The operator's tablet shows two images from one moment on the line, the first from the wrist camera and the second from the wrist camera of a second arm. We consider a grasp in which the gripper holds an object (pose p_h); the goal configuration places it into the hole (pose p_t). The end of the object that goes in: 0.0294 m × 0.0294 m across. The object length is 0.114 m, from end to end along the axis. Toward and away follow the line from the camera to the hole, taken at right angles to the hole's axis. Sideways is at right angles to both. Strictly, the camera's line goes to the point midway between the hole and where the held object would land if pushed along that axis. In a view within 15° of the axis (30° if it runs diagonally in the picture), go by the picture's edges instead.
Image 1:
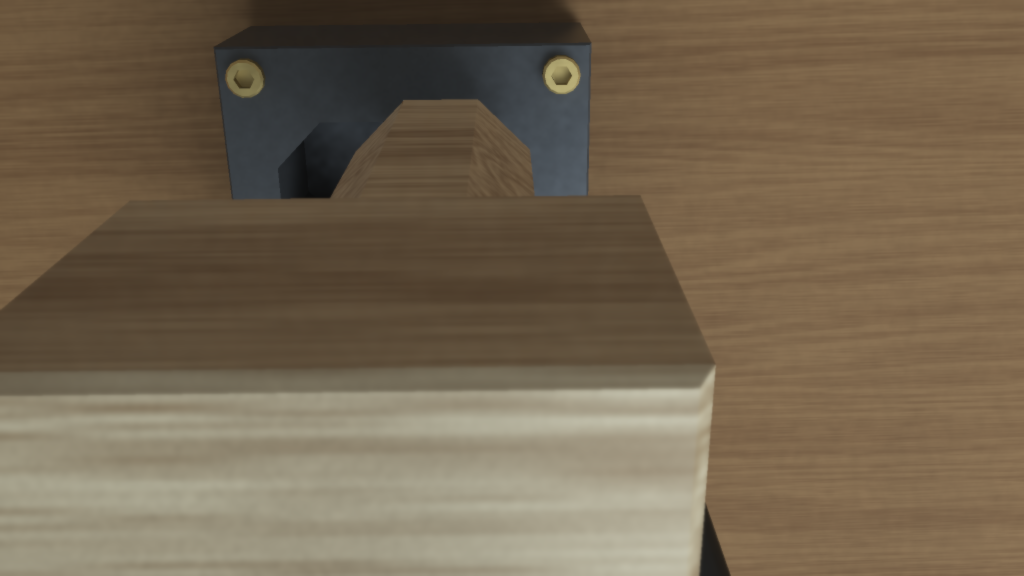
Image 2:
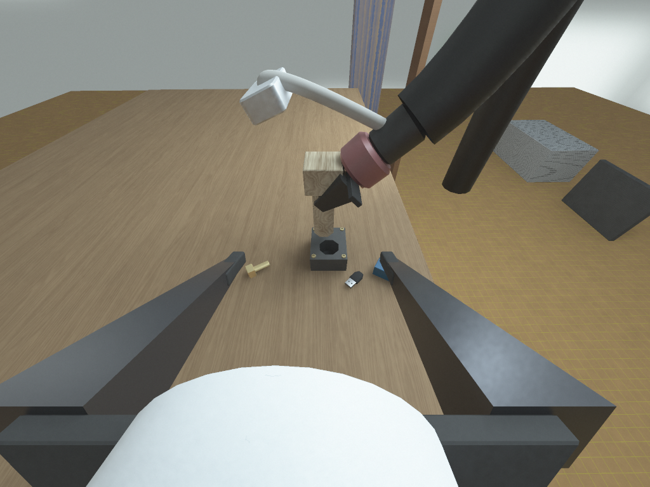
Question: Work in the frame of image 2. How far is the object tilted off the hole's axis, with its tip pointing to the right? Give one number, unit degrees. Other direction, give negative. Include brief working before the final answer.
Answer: Tip at [323, 229]
50 mm back along its center line: [323, 204]
If it were straight, that would be at [323, 204]
The difference has a component of 0.0 px to the left
At about 0.72 px/mm, that's 0.0 / 0.72 = 0.0 mm
Its tail end leans asin(0.0 / 50) = 0° that way
So: 0

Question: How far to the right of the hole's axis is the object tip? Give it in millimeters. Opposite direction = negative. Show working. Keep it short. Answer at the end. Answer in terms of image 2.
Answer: Tip at [323, 229], hole at [329, 247]
Gap along the axis ≈ 19.8 mm
Pushed straight in, it lands at [323, 238]
Its miss has a component of 5.1 px to the left
Scale that way ≈ 0.63 px/mm
Offset = 5.1 / 0.63 = 8.1 mm
So: -8.1

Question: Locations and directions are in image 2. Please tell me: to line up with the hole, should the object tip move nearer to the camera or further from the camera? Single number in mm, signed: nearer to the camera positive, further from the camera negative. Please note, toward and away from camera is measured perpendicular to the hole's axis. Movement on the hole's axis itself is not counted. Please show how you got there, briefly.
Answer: Image 2: tip at [323, 229], hole at [329, 247]
Image 1: tip at [444, 185], hole at [358, 198]
Let g be the gap along the axis, d the offset away from image 2's camera, and s the offset to the right in image 2
s ≈ -8.1 mm
In image 2 it looks 26.4 mm out along the axis: 0.66 g + 0.75 d + 0.01 s = 26.4
In image 1 it looks 12.2 mm across the axis (right is positive): 0.89 d + 0.46 s = 12.2
Solving: g = 19.8 mm, d = 17.9 mm
So: 17.9

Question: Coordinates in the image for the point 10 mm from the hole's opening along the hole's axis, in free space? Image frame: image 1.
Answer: [350, 214]

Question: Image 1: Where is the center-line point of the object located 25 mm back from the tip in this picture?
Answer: [434, 233]

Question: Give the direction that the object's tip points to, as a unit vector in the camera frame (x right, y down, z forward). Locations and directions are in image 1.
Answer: [0.00, -0.38, 0.93]

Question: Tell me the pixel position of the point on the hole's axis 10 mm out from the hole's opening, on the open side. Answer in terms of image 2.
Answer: [329, 242]

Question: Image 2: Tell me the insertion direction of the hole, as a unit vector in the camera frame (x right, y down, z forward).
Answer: [0.00, 0.67, 0.74]

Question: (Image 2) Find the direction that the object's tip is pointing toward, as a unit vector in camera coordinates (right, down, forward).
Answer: [0.00, 0.67, 0.74]

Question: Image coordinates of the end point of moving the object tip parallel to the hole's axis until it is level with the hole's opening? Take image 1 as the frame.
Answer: [449, 156]
